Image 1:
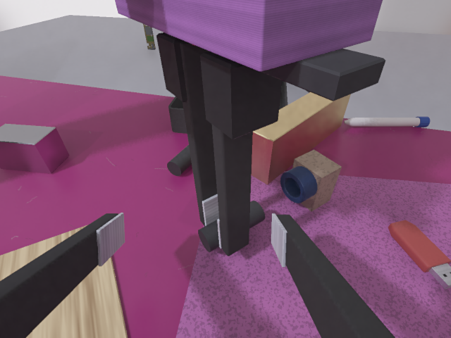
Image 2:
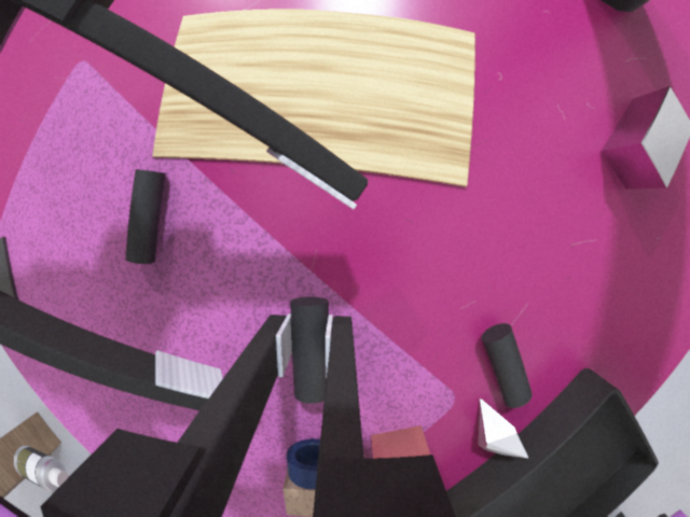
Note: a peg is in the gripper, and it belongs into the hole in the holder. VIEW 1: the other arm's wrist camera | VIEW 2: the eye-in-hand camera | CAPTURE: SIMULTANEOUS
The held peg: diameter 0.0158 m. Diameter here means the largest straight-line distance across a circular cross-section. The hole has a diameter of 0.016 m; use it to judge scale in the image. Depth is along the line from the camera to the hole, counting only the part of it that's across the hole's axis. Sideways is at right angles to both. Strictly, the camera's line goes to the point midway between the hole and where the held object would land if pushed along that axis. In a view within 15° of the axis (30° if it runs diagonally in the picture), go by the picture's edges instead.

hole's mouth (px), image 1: (291, 188)
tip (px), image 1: (257, 210)
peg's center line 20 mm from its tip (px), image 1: (234, 223)
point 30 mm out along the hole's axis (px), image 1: (260, 205)
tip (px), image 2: (311, 394)
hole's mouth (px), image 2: (312, 453)
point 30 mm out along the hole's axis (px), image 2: (309, 403)
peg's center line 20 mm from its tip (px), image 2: (310, 354)
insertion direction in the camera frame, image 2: [-0.01, 0.99, 0.14]
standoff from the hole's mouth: 31.7 mm
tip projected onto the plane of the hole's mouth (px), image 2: (314, 447)
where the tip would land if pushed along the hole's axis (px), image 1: (290, 192)
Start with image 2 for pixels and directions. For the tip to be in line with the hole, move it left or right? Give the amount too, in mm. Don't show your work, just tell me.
1.1 mm left
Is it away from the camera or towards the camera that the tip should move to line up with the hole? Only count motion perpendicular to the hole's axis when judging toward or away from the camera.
towards
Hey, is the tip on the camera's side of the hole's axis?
no
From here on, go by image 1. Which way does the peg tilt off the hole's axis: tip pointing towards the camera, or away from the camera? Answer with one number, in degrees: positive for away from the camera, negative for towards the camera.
-1
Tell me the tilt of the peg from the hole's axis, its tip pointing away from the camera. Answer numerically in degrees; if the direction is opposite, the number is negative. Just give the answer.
-1
